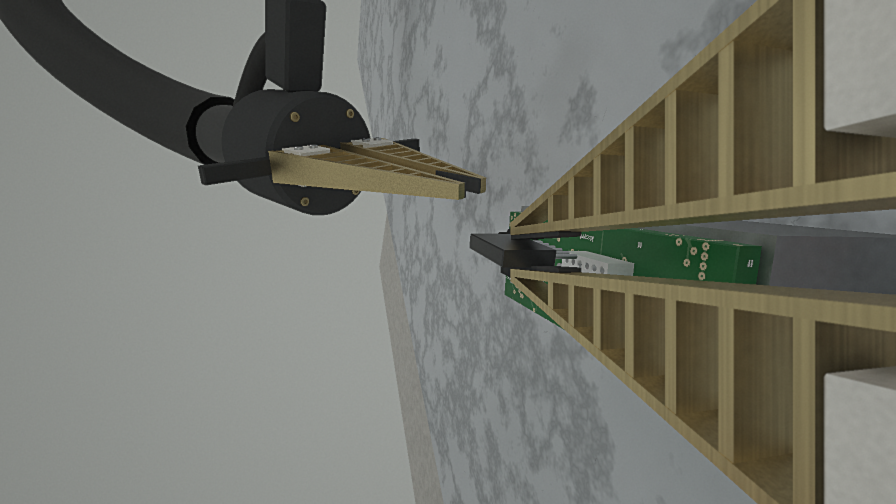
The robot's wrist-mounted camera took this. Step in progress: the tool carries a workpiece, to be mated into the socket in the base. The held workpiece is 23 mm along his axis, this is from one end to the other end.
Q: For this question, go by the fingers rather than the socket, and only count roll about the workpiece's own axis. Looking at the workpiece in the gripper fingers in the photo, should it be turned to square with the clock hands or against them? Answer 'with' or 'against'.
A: against

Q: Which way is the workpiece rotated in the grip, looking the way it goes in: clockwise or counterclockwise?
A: clockwise

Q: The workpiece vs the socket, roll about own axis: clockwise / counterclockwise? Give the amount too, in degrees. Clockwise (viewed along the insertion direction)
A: 4 degrees clockwise

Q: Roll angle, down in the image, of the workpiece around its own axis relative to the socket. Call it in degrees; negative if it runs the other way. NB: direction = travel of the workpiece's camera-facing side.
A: 4

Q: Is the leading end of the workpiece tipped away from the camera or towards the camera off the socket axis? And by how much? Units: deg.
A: 2 degrees away

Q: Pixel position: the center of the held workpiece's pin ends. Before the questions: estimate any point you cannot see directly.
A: (557,249)

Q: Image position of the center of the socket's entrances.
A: (582,265)

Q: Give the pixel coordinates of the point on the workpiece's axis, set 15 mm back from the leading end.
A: (510,249)

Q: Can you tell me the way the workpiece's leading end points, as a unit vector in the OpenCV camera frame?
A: [0.94, 0.00, 0.33]

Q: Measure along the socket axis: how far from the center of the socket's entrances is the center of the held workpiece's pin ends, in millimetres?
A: 9.1 mm

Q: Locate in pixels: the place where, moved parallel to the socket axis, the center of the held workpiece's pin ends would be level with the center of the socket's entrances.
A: (584,249)

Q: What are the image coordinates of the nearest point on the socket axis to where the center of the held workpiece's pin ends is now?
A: (555,265)
